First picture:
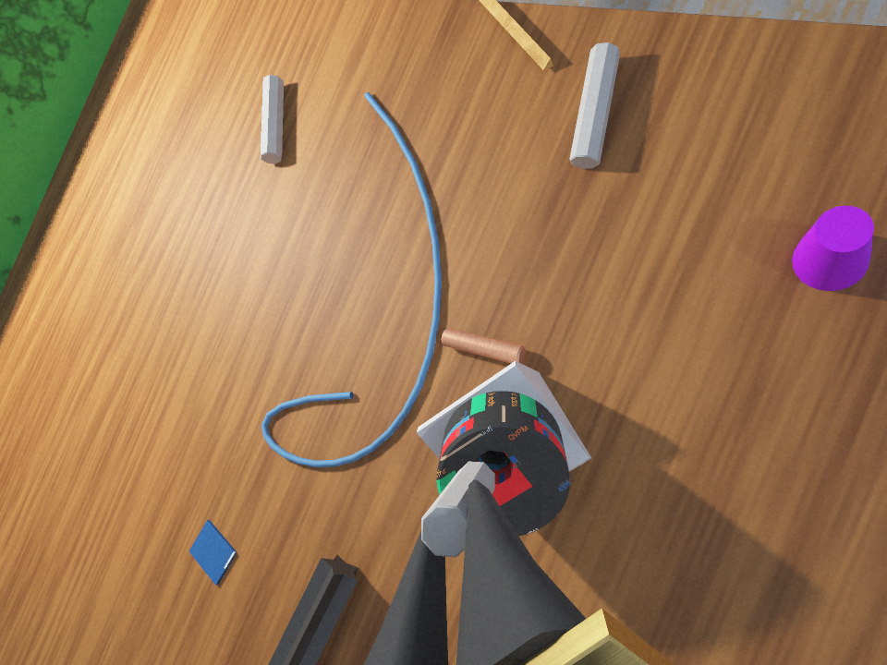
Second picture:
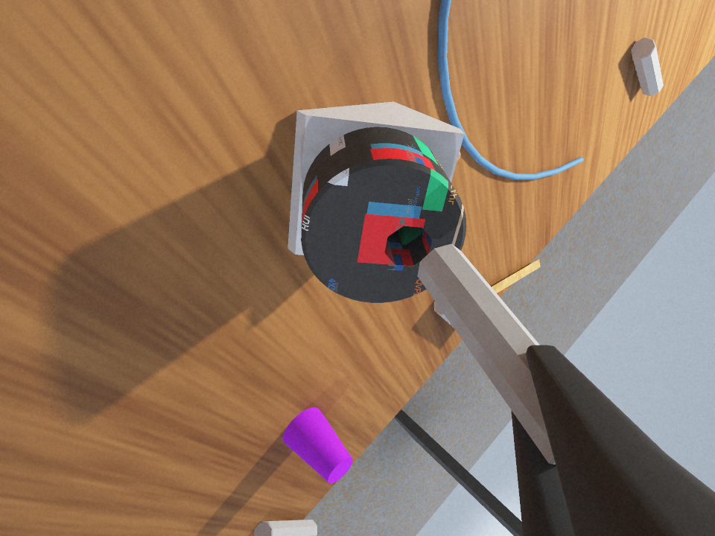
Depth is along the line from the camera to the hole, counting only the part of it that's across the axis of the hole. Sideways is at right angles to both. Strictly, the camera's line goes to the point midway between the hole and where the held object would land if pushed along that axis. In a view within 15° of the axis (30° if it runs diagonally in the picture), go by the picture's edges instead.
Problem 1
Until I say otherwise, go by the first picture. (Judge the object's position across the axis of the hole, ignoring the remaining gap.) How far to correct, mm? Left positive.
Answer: -7 mm

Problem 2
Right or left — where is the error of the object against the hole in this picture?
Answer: Left

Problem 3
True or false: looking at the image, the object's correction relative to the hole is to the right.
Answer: True

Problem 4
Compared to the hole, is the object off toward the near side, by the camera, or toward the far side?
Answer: Toward the near side, 3 mm.

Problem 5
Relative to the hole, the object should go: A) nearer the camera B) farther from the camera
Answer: B

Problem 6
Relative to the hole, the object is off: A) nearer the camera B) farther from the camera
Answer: A

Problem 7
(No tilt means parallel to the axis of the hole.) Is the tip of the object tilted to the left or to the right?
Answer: The tip is tilted to the right.

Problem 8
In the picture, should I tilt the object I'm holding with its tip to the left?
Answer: Yes

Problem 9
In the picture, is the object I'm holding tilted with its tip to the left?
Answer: No

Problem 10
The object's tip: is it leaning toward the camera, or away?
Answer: away

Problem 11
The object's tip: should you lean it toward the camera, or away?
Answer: toward

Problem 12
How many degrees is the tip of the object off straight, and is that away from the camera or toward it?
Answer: 19.5°, away from the camera
